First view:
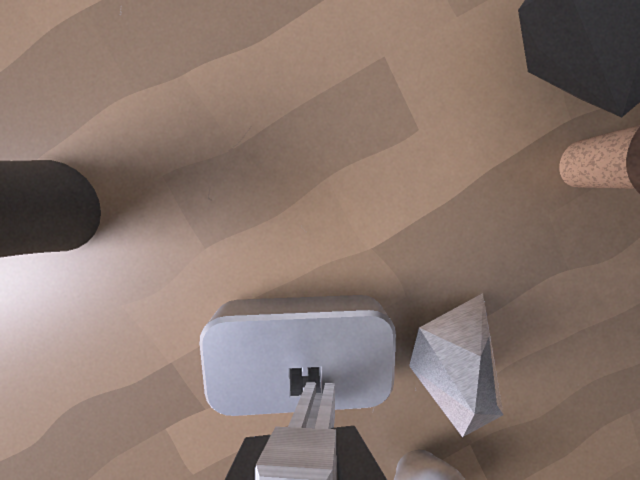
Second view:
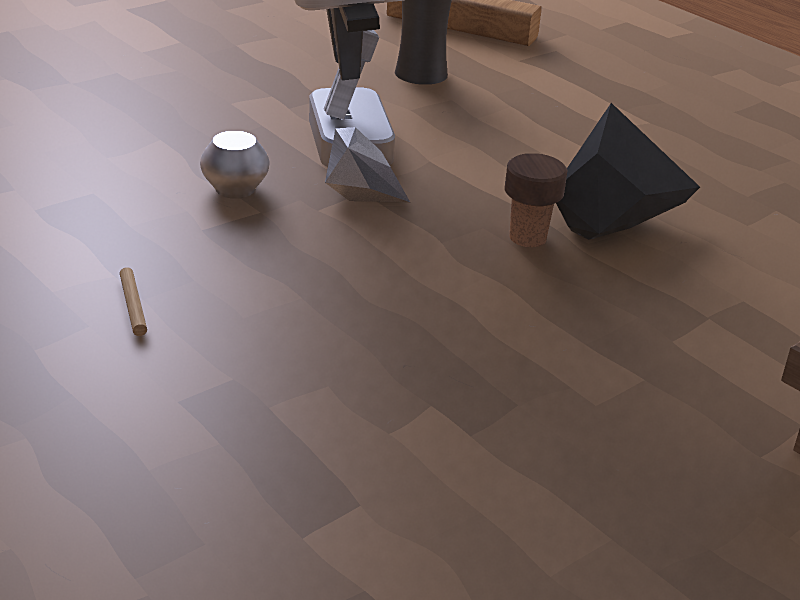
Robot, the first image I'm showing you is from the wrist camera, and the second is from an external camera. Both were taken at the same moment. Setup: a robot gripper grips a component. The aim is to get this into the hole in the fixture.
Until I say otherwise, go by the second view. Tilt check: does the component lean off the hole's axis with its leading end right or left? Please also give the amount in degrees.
18 deg left
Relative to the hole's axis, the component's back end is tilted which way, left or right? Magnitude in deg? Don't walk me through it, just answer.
18 deg right
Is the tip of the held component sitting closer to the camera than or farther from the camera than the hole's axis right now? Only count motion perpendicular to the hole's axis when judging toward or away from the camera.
Closer
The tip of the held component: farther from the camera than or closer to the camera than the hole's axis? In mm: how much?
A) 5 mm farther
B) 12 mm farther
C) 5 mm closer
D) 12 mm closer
C
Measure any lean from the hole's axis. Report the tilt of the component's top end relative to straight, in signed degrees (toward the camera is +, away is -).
-12°
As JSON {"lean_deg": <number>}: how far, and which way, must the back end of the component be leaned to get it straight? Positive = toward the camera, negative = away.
{"lean_deg": 12}
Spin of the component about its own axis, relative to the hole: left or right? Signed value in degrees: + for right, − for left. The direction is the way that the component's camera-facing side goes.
0
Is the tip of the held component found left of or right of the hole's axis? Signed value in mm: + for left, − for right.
3
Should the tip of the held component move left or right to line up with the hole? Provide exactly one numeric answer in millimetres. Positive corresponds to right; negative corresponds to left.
3
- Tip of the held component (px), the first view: (320, 397)
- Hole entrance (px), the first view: (305, 382)
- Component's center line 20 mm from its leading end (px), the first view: (312, 432)
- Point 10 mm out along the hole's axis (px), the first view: (305, 406)
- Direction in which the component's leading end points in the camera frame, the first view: [0.10, 0.17, 0.98]
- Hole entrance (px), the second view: (340, 114)
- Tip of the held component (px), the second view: (333, 114)
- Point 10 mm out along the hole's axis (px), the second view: (341, 95)
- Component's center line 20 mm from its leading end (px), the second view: (347, 75)
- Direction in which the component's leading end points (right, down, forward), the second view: [-0.36, 0.88, 0.32]
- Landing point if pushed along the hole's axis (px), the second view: (333, 119)
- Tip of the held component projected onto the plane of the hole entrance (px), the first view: (320, 392)
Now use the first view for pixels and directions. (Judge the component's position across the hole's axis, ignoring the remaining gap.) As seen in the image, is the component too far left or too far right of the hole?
Too far right
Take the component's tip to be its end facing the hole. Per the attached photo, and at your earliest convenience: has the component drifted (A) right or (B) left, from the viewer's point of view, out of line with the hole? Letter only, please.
A
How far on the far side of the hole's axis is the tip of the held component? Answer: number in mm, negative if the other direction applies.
4
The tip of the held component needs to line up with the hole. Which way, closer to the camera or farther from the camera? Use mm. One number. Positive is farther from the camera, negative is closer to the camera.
-4
